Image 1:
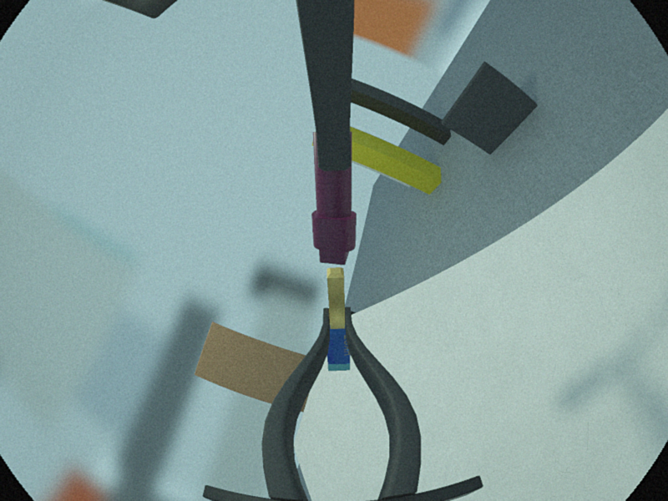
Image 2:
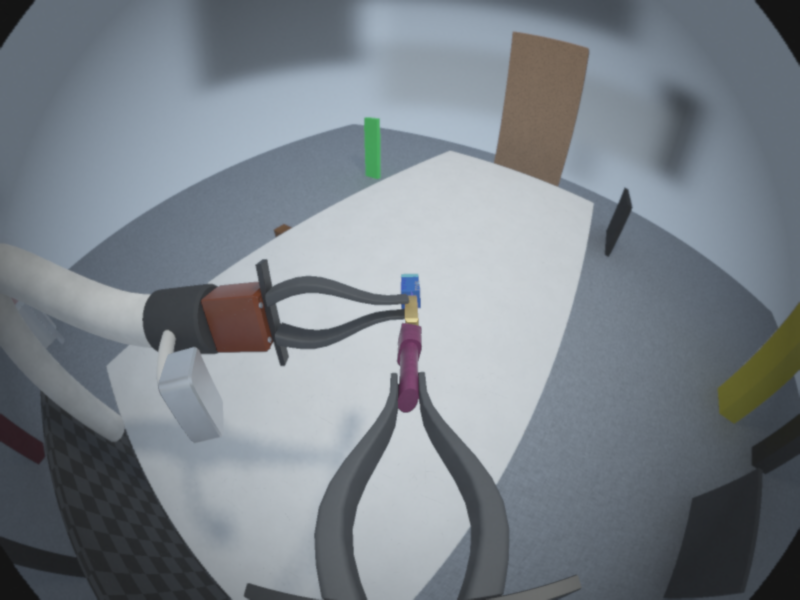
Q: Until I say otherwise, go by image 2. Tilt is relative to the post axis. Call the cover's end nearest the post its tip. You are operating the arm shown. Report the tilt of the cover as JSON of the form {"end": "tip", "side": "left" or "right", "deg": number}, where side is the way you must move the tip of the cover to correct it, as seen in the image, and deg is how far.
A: {"end": "tip", "side": "left", "deg": 2}
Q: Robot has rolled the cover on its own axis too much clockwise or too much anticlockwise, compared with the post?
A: clockwise
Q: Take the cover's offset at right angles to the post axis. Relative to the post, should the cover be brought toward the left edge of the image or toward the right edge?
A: It should be brought toward the right edge.
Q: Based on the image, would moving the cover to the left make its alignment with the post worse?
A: Yes
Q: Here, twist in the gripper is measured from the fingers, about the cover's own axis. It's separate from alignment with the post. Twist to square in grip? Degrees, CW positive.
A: -13°
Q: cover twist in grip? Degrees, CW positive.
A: +13°
